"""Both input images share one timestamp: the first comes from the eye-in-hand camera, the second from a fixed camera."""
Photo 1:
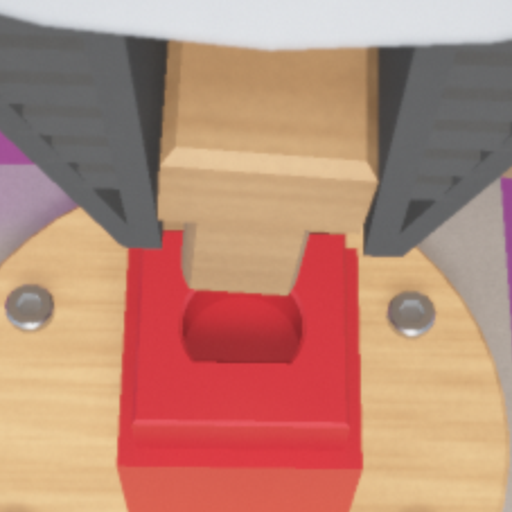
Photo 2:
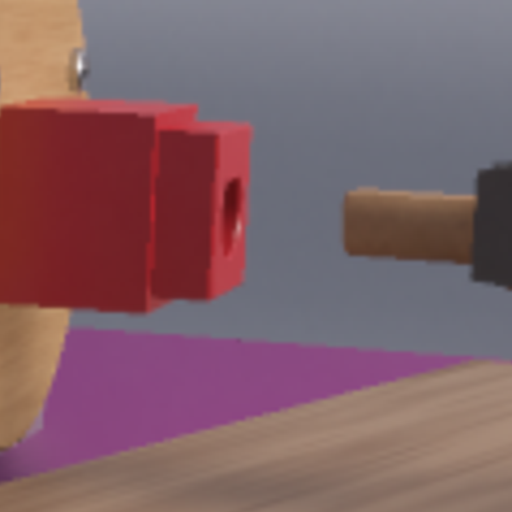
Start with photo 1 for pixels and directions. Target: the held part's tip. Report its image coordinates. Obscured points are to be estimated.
(239, 263)
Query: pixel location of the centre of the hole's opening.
(242, 324)
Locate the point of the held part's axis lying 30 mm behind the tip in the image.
(271, 86)
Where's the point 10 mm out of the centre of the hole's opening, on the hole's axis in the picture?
(243, 283)
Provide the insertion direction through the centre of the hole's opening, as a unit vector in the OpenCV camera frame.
[-0.04, 0.41, 0.91]
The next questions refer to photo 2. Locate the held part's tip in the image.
(350, 213)
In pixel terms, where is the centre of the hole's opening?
(232, 211)
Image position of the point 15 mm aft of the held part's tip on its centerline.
(463, 221)
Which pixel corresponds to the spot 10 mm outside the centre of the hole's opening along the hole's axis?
(306, 215)
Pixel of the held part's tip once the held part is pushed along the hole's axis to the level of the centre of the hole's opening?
(232, 206)
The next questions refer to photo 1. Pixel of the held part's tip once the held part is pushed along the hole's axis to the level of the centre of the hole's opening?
(238, 328)
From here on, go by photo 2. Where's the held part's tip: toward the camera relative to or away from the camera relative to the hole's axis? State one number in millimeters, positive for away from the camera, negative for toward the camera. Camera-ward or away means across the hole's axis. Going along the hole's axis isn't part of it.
0.4
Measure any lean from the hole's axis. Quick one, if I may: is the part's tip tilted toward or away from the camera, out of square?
Away
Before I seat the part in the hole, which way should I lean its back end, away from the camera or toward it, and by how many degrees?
Away from the camera, by 4 degrees.
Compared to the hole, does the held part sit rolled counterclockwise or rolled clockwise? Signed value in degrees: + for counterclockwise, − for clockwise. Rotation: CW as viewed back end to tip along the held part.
-1
